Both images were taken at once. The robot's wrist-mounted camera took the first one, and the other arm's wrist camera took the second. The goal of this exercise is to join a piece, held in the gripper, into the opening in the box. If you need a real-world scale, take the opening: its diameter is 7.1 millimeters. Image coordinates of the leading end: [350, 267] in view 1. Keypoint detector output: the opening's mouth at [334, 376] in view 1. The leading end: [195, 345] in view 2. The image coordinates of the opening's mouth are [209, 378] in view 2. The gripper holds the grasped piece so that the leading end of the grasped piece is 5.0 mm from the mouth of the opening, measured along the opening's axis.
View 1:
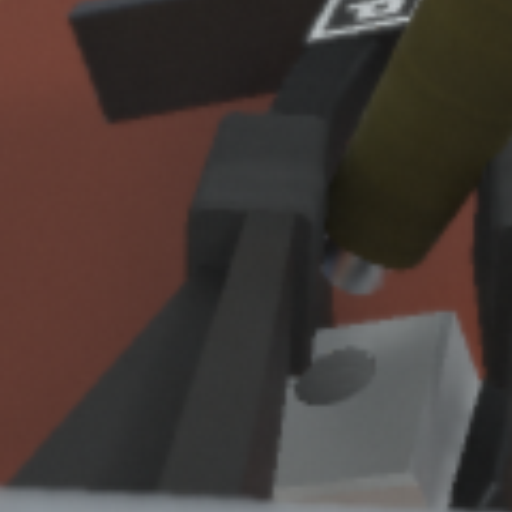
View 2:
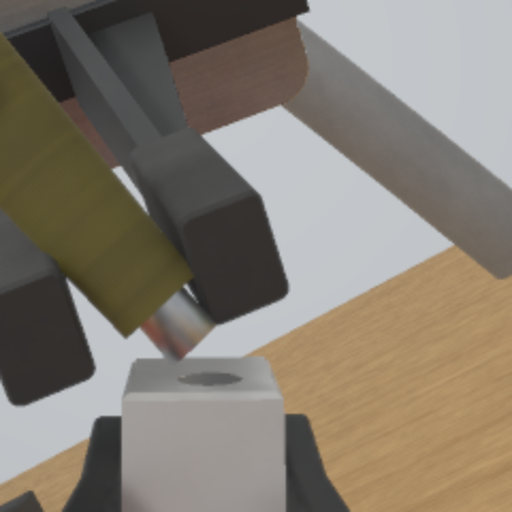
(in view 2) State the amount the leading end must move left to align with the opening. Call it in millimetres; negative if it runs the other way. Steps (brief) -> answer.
Leading end at [195, 345], opening at [209, 378]
Gap along the axis ≈ 5.0 mm
Pushed straight in, it lands at [195, 395]
Its miss has a component of 13.9 px left
Scale that way ≈ 9.33 px/mm
Offset = 13.9 / 9.33 = 1.5 mm
Answer: -1.5
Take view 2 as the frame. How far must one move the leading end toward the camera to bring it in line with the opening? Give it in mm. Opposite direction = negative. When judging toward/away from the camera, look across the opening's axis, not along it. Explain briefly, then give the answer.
View 2: leading end at [195, 345], opening at [209, 378]
View 1: leading end at [350, 267], opening at [334, 376]
Let g be the gap along the axis, d the offset away from view 2's camera, and s the offset to the right in view 2
s ≈ -1.5 mm
In view 2 it looks 3.3 mm out along the axis: 0.98 g + 0.19 d = 3.3
In view 1 it looks 8.1 mm out along the axis: 0.82 g - 0.52 d + 0.24 s = 8.1
Solving: g = 5.0 mm, d = -8.4 mm
Answer: -8.4
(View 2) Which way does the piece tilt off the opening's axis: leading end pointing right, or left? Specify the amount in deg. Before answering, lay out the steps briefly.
Leading end at [195, 345]
20 mm back along its center line: [68, 201]
If it were straight, that would be at [192, 151]
The difference has a component of 125.2 px left
At about 9.43 px/mm, that's 125.2 / 9.43 = 13.3 mm
Its tail end leans asin(13.3 / 20) = 42° that way, so its leading end points right
Answer: 42 degrees right
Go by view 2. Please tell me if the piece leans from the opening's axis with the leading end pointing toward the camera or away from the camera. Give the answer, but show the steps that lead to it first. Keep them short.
If it were straight, the piece would be seen about 81° from end-on
It's seen about 88° from end-on
Its tail end leans 88 - 81 = 7° away from the camera, so its leading end points toward the camera
Answer: Toward
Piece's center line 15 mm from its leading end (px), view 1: [420, 150]
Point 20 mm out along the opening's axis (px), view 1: [256, 183]
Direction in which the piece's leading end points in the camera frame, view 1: [-0.40, 0.68, 0.62]
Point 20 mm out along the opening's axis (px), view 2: [207, 197]
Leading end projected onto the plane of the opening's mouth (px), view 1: [368, 313]
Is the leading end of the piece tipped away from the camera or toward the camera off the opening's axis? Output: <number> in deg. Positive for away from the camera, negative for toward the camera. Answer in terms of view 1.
24
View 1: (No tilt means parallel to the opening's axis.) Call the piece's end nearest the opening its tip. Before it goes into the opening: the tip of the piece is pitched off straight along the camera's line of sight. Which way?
Away from the lens
